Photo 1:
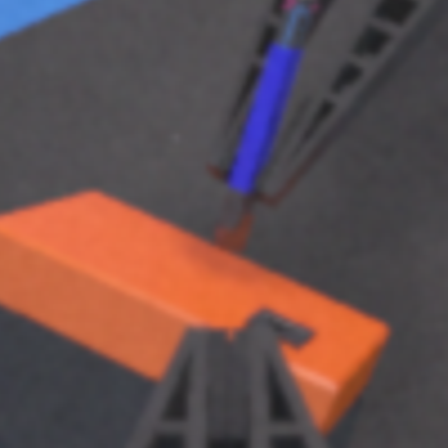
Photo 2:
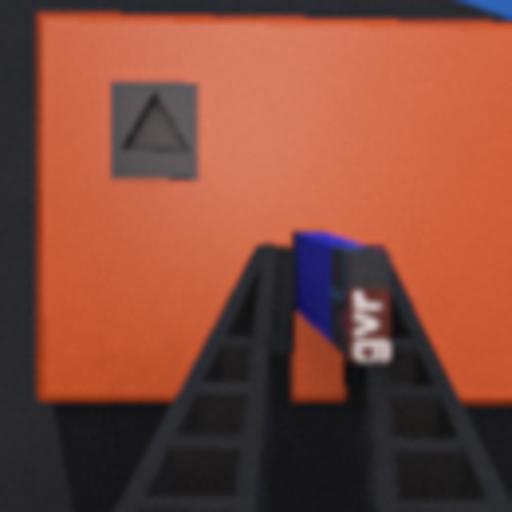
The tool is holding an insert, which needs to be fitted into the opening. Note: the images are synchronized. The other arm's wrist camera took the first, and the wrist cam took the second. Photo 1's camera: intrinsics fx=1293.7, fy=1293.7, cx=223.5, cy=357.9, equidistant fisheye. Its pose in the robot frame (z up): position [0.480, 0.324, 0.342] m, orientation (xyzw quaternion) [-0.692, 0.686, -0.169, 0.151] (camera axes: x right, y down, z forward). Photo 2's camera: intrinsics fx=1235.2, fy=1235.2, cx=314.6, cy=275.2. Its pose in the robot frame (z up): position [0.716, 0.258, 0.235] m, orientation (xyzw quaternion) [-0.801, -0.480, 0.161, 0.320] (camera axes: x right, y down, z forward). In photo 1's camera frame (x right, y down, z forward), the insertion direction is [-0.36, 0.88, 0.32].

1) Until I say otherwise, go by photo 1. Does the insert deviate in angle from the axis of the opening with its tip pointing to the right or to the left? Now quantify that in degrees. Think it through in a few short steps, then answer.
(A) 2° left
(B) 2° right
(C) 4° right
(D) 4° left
Tip at [225, 248]
50 mm back along its center line: [297, 18]
If it were straight, that would be at [314, 24]
The difference has a component of 17.6 px to the left
At about 4.99 px/mm, that's 17.6 / 4.99 = 3.5 mm
Its back end leans asin(3.5 / 50) = 4° that way, so its tip points to the right
Final answer: C
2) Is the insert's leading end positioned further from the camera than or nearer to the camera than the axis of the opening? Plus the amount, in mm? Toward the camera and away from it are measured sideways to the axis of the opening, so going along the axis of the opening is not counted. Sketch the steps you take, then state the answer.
Tip at [225, 248], opening at [281, 325]
Gap along the axis ≈ 4.5 mm
Pushed straight in, it lands at [217, 267]
Its miss has a component of 29.2 px further from the camera
Scale that way ≈ 1.35 px/mm
Offset = 29.2 / 1.35 = 21.6 mm
Final answer: Further, 21.6 mm
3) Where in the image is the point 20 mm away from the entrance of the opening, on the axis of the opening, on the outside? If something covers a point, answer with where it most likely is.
[320, 231]
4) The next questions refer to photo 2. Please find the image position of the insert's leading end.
[300, 264]
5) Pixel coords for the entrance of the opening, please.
[154, 130]
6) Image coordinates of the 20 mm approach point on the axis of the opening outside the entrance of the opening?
[142, 125]
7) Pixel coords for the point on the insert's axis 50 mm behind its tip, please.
[359, 301]
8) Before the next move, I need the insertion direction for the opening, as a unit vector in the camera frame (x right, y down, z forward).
[-0.06, -0.09, 0.99]
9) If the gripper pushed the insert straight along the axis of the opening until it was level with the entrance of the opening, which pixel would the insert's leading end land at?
[299, 262]
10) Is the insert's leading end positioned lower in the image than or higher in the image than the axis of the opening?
Lower
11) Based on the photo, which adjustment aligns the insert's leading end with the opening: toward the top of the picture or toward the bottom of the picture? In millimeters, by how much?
Up, 18.4 mm
